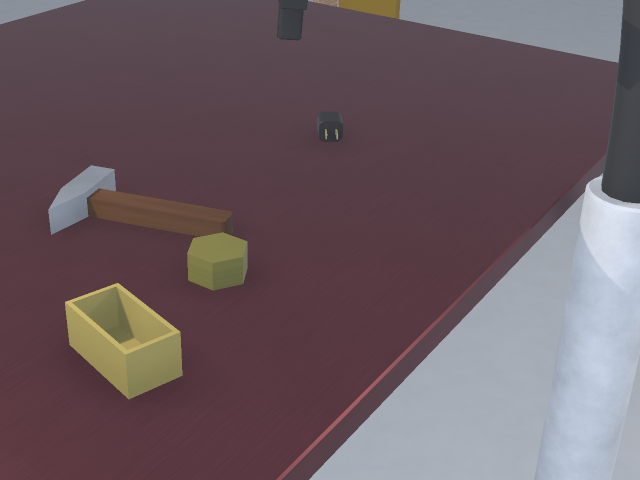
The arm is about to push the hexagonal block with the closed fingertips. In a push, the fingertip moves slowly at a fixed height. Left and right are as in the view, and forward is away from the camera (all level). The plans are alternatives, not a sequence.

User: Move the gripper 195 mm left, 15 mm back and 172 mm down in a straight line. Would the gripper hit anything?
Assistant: Yes

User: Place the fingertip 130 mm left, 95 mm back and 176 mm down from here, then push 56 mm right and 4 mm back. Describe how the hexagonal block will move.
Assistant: It slides, and turns clockwise by about 20° (seen from above).

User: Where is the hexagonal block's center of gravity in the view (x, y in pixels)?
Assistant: (217, 260)

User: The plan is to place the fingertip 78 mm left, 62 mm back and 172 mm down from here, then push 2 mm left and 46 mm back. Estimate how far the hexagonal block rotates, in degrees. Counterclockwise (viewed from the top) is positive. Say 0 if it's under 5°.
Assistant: 26

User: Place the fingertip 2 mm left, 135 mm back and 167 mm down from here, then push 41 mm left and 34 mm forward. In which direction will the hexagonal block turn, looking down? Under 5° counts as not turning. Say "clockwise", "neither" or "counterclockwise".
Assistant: counterclockwise
